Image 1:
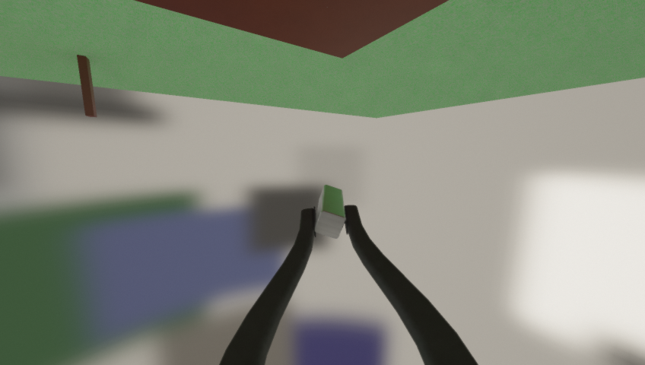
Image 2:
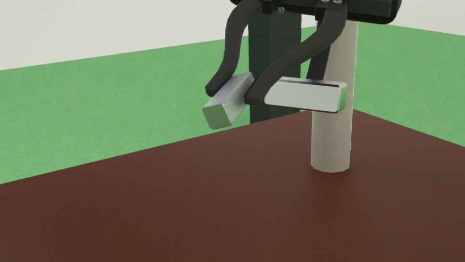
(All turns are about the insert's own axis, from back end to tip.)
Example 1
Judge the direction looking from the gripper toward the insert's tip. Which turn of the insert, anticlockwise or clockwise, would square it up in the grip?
Anticlockwise
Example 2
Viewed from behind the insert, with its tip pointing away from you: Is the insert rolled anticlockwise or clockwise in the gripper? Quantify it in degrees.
Clockwise, 23°
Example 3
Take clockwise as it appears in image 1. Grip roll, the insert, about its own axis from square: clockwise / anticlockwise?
Clockwise
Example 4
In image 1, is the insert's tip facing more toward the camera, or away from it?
Away
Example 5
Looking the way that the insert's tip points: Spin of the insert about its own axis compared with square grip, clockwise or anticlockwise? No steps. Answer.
Clockwise
